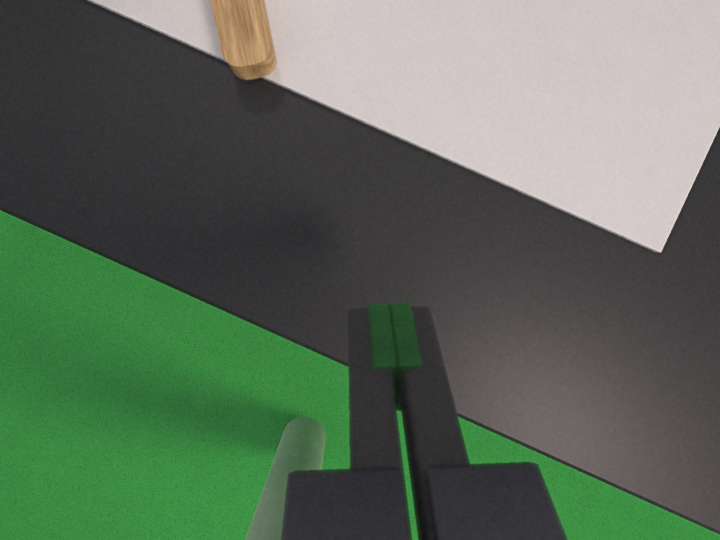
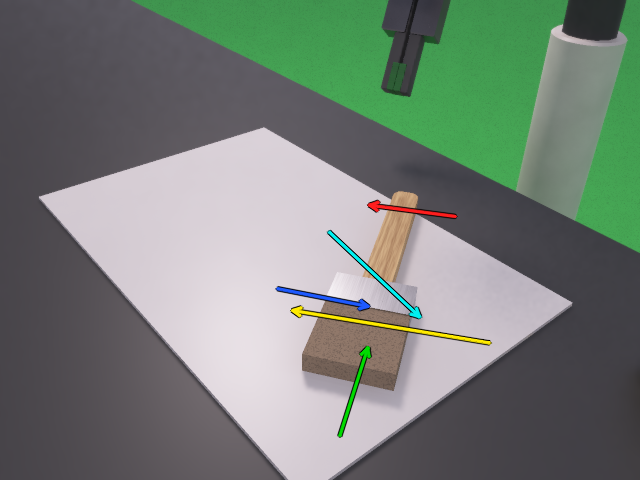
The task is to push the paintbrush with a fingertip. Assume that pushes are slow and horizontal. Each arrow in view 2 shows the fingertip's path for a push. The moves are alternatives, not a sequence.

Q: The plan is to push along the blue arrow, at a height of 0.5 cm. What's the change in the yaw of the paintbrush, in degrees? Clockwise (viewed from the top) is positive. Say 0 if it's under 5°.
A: -16

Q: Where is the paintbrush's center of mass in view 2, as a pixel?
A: [376, 288]

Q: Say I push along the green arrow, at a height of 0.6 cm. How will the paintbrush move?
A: It slides along with almost no turn.
